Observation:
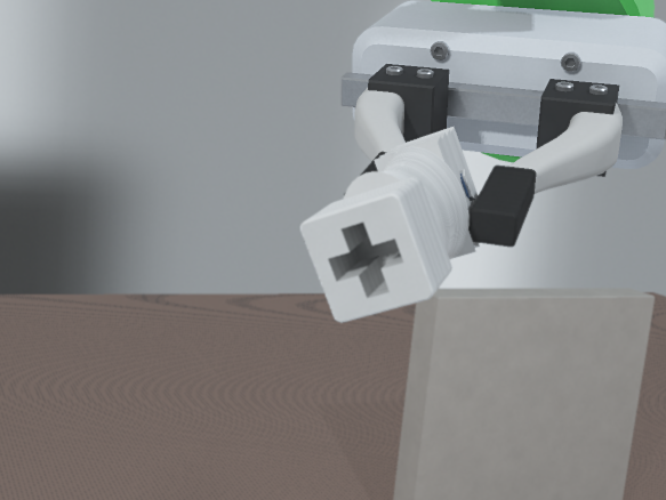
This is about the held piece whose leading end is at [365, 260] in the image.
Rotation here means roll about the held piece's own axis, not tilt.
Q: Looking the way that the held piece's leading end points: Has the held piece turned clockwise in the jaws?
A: Yes
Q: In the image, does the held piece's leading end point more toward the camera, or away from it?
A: Toward
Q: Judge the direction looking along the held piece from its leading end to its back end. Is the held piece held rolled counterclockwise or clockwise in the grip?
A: Counterclockwise
